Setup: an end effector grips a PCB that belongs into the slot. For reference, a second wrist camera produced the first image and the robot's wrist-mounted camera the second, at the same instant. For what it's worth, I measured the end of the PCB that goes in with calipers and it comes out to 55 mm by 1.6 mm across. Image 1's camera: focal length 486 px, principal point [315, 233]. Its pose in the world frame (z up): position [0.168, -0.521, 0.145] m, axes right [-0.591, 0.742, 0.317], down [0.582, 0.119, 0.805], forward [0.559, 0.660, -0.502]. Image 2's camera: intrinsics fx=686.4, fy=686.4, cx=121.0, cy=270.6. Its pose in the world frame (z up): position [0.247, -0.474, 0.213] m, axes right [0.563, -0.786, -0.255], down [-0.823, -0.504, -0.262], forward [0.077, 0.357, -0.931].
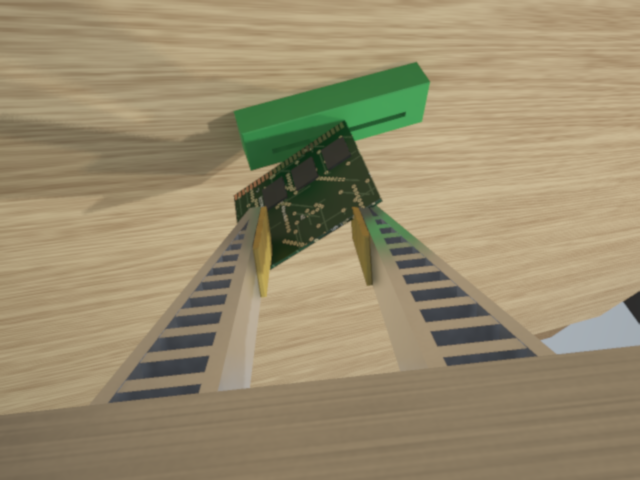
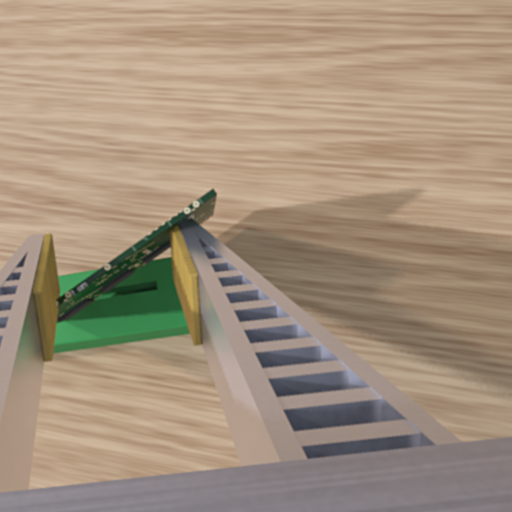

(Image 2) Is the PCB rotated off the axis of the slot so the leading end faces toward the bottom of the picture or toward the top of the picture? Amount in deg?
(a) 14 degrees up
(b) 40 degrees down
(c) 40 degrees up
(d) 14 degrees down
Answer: a
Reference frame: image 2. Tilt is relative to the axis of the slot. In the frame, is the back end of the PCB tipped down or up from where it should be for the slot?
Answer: down
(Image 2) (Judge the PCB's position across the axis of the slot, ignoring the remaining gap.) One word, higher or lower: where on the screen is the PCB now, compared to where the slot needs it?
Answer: higher
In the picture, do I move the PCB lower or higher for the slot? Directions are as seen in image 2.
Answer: Move it lower in the picture.
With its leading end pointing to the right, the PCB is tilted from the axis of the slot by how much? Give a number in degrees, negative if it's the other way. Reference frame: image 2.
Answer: -8
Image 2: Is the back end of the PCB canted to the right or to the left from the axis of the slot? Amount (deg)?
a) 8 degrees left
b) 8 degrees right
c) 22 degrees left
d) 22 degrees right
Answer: b
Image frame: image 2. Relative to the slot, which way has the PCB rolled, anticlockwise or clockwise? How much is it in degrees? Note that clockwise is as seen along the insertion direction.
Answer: 27 degrees anticlockwise
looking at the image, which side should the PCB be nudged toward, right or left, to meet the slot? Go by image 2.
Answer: left
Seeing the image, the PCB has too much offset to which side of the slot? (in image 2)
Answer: The right
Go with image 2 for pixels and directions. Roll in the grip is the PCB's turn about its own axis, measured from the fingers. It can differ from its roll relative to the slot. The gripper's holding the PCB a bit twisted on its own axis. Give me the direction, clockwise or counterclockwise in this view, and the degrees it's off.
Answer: Counterclockwise, 29°
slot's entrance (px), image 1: [340, 132]
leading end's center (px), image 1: [288, 159]
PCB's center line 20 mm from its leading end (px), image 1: [296, 190]
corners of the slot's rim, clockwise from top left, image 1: [271, 149], [406, 111], [405, 116], [272, 154]
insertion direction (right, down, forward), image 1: [-0.32, -0.80, 0.50]
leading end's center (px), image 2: [136, 267]
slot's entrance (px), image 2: [67, 299]
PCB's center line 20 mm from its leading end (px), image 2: [129, 265]
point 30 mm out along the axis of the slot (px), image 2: [30, 274]
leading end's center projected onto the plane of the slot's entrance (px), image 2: [136, 267]
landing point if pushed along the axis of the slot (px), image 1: [287, 158]
